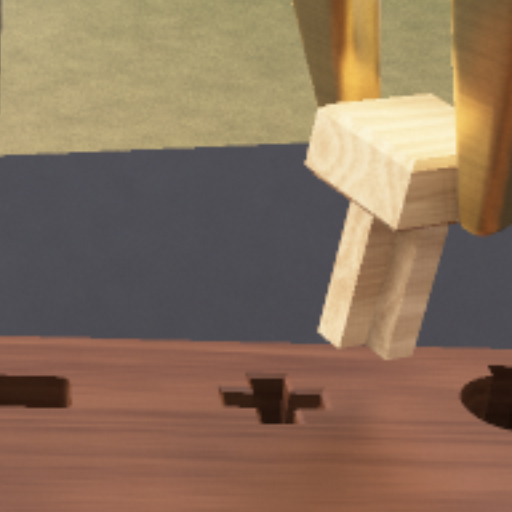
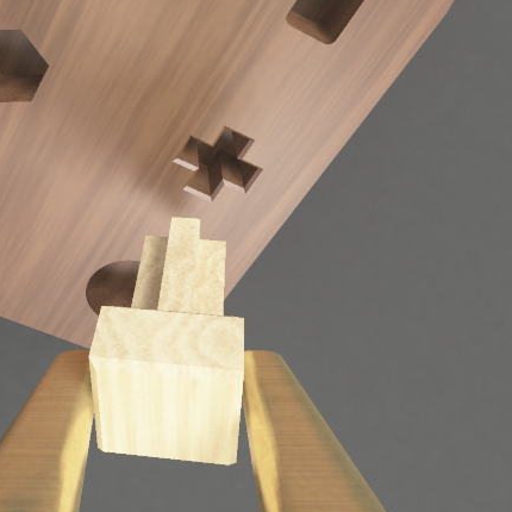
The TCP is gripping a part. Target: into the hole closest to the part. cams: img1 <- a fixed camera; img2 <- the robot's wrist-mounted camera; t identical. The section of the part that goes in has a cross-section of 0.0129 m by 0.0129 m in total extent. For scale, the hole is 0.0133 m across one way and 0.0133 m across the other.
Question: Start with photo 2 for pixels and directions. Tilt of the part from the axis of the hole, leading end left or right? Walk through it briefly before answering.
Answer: Leading end at x=185, y=248
20 mm back along its center line: x=172, y=354
If it were straight, that would be at x=189, y=350
The difference has a component of 16.6 px left
At about 7.45 px/mm, that's 16.6 / 7.45 = 2.2 mm
Its rear end leans asin(2.2 / 20) = 6° that way, so its leading end points right
Answer: right
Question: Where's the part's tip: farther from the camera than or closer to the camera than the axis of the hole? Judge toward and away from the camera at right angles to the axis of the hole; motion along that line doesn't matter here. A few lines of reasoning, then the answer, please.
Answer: Photo 2: leading end at x=185, y=248, hole at x=218, y=165
Photo 1: leading end at x=367, y=332, hole at x=274, y=397
Let g be the gap along the axis, d the offset away from photo 2's camera, and s the offset to the right in photo 2
s ≈ -6.5 mm
In photo 2 it looks 12.7 mm out along the axis: 0.56 g + 0.83 d + 0.04 s = 12.7
In photo 1 it looks 9.7 mm out along the axis: 0.89 g + 0.32 d + 0.33 s = 9.7
Solving: g = 10.2 mm, d = 8.8 mm
Answer: farther
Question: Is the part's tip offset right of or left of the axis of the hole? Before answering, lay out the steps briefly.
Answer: Leading end at x=185, y=248, hole at x=218, y=165
Gap along the axis ≈ 10.1 mm
Pushed straight in, it lands at x=184, y=209
Its miss has a component of 37.2 px left
Scale that way ≈ 5.76 px/mm
Offset = 37.2 / 5.76 = 6.5 mm
Answer: left
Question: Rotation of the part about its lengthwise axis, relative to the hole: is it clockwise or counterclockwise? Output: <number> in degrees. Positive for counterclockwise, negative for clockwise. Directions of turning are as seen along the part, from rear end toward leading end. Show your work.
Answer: Across its leading end, its midline runs from x=146, y=245 to x=225, y=251
Matched to the hole, that would run from x=150, y=231 to x=219, y=265
So it's rolled about 28° counterclockwise
Answer: 28
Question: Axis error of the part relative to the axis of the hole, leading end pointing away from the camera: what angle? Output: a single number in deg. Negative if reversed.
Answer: -2
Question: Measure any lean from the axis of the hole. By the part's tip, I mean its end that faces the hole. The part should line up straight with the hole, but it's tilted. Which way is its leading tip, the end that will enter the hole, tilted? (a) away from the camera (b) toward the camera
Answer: b
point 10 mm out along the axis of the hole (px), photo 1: x=282, y=329
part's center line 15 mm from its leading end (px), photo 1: x=395, y=230
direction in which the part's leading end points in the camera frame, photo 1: [-0.13, 0.85, 0.52]
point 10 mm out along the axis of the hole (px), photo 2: x=222, y=201
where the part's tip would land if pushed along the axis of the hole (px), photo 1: x=357, y=401
